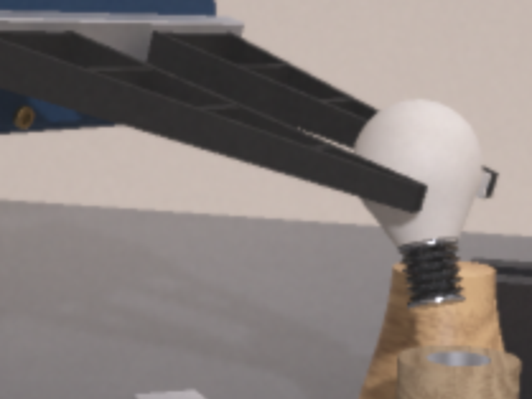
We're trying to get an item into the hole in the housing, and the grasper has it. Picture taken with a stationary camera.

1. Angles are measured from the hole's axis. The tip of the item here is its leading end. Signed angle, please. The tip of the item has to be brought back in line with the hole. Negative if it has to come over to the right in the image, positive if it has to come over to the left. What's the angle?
11°
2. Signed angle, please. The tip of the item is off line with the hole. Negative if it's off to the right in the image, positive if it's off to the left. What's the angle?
-11°
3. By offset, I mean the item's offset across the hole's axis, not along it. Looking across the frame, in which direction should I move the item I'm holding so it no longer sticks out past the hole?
To the right.
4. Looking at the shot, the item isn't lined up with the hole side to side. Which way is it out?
Left
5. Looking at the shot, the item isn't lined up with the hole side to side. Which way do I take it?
Right
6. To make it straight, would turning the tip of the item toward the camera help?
No
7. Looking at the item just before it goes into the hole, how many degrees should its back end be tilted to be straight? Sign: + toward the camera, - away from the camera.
+15°
